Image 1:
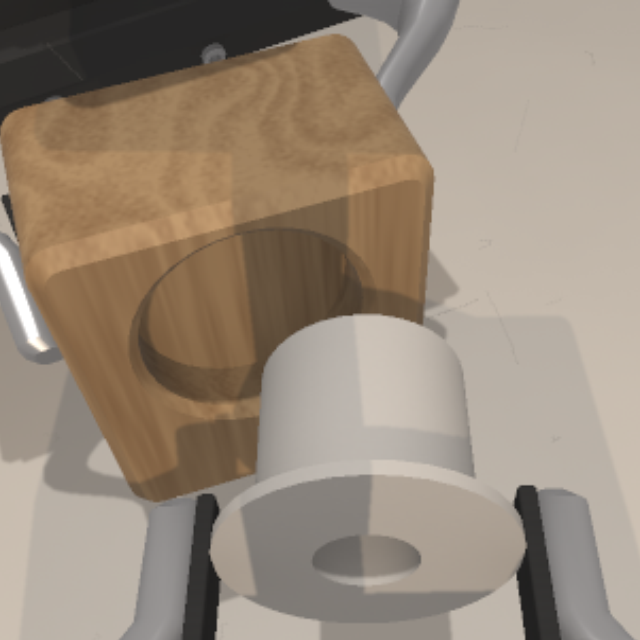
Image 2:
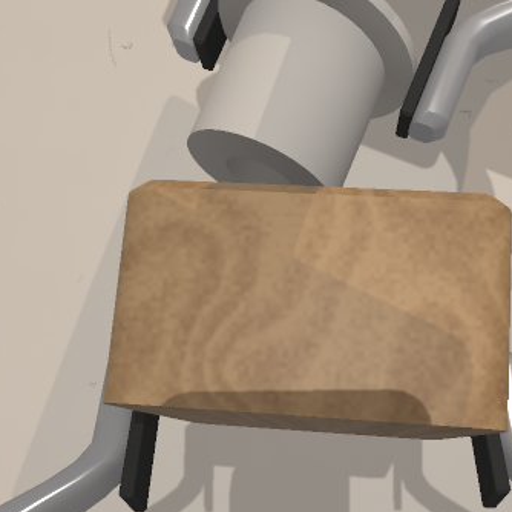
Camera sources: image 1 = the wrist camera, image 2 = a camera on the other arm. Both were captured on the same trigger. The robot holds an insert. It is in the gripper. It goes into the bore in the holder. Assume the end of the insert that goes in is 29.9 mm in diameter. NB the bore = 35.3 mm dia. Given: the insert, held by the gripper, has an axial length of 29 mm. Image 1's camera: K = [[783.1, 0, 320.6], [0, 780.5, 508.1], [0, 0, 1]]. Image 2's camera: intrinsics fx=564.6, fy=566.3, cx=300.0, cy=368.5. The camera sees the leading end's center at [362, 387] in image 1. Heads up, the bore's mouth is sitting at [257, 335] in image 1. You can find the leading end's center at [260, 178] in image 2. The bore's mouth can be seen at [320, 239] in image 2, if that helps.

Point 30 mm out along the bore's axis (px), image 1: [317, 494]
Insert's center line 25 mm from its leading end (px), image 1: [365, 533]
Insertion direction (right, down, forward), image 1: [-0.31, -0.81, 0.49]
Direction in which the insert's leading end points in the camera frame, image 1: [0.01, -0.85, 0.52]
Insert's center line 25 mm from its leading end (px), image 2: [310, 63]
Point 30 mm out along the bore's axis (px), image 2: [331, 86]
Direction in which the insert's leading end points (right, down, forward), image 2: [-0.38, 0.92, -0.09]
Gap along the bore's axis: 13 mm
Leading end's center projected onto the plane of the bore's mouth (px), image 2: [255, 242]
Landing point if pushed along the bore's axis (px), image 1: [335, 328]
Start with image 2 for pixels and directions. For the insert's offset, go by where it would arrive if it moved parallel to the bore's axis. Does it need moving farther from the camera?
No.
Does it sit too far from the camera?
Yes.
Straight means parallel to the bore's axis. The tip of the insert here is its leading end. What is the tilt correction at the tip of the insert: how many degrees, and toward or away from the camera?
4° toward the camera
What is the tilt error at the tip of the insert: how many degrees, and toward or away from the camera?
4° away from the camera
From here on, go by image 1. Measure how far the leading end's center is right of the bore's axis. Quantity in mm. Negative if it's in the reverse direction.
12
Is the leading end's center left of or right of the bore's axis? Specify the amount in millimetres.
Right, 12 mm
